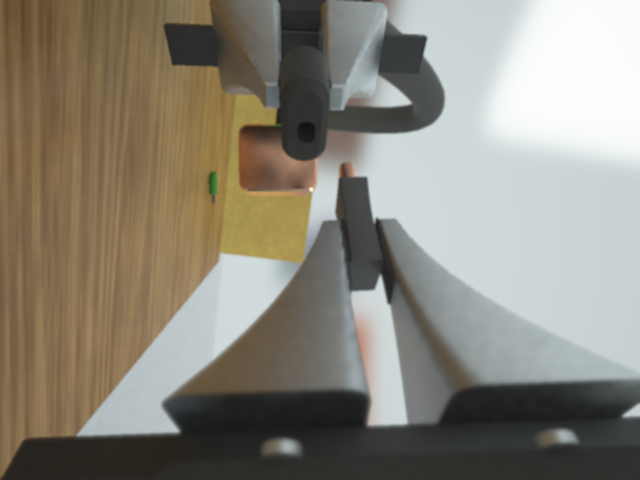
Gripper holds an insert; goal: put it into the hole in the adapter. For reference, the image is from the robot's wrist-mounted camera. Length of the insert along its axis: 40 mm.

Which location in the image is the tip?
(346, 170)

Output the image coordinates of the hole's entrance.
(306, 132)

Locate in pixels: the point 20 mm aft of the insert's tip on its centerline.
(353, 216)

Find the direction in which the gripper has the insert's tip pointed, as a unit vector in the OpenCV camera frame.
[-0.07, -0.81, 0.58]

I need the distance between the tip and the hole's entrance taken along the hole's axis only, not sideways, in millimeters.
3.0

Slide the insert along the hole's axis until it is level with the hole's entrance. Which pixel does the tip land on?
(345, 163)

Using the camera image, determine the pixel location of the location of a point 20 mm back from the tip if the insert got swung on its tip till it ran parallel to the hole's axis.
(351, 217)

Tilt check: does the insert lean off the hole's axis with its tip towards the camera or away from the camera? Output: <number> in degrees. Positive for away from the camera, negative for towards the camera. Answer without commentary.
1

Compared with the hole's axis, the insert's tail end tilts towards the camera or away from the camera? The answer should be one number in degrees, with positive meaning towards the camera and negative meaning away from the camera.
1

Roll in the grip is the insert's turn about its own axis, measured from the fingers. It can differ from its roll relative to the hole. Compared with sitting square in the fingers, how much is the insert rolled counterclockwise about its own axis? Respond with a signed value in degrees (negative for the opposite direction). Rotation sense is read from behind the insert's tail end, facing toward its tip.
-3

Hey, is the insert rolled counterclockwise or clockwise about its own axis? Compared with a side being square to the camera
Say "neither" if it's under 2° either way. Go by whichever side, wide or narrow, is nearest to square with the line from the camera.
clockwise

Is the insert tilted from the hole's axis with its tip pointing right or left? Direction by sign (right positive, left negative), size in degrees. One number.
-2

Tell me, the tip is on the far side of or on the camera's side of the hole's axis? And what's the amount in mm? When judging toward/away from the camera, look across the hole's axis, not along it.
13.7 mm to the far side

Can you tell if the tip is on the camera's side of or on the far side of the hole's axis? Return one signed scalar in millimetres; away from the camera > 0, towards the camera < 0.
13.7
